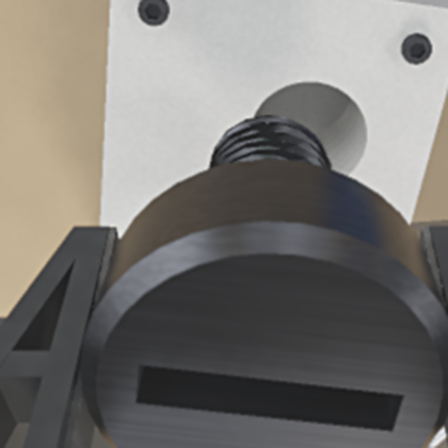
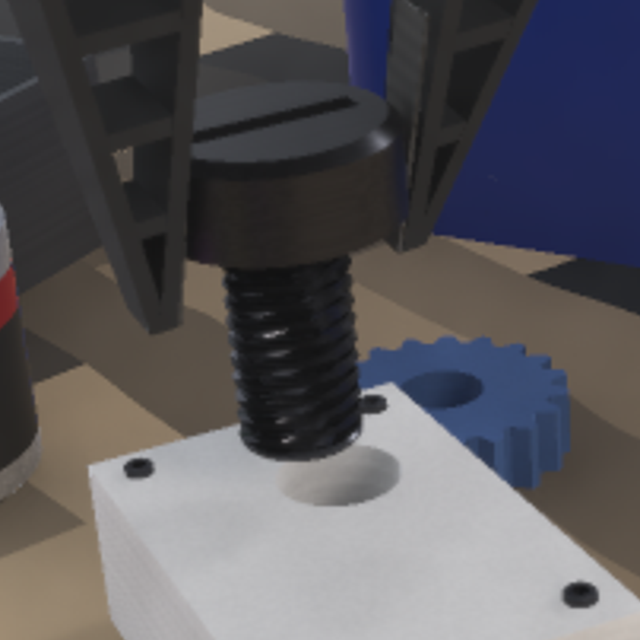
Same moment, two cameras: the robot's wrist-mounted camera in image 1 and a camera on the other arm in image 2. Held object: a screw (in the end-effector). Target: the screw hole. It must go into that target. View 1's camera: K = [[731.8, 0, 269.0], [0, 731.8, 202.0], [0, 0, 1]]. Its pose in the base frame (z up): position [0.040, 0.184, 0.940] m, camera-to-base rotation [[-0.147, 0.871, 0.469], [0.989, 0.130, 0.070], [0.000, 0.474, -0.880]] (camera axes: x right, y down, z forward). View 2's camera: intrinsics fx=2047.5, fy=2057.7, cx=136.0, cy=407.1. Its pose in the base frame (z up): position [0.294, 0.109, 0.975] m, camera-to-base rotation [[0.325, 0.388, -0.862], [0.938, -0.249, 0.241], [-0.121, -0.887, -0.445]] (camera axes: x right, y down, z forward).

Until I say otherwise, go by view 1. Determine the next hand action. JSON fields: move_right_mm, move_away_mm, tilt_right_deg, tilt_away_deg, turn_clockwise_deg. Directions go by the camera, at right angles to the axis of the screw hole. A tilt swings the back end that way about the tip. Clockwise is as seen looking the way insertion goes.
{"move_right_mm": 5.4, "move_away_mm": -0.6, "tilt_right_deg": 0, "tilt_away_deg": 0, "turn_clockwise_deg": 0}
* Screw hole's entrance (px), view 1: (308, 138)
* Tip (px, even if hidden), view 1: (269, 170)
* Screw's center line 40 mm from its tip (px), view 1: (269, 387)
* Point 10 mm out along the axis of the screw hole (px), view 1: (311, 169)
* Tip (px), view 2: (302, 434)
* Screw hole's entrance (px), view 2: (338, 474)
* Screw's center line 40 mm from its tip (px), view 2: (272, 130)
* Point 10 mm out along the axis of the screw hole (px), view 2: (332, 405)
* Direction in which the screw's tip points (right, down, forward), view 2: [0.12, 0.89, 0.45]
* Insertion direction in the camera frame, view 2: [0.12, 0.89, 0.45]
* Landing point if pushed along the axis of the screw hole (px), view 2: (307, 490)
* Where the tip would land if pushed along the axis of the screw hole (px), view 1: (269, 144)
